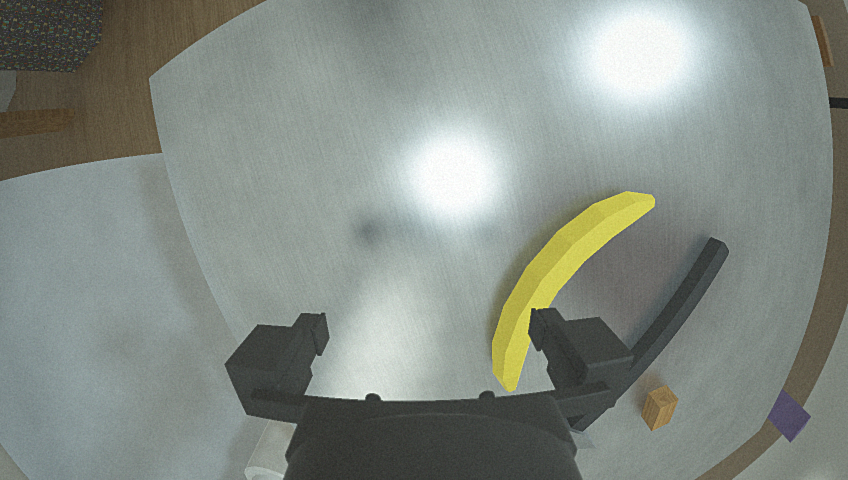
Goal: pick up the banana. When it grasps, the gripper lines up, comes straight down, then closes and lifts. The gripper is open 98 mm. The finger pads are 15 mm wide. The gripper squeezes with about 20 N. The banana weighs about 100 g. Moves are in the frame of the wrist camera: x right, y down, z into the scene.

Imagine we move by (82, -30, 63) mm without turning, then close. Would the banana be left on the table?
No

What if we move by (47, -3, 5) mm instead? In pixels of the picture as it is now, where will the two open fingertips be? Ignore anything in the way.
(424, 318) and (605, 306)

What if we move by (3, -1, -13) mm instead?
(325, 331) and (544, 326)

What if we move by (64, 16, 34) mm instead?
(452, 338) and (600, 325)

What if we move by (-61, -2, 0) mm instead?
(225, 313) and (403, 320)

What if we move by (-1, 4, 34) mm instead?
(343, 317) and (509, 313)

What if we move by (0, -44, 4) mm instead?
(327, 234) and (529, 230)

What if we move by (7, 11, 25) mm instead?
(352, 332) and (525, 327)

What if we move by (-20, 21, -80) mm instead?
(203, 444) and (540, 467)
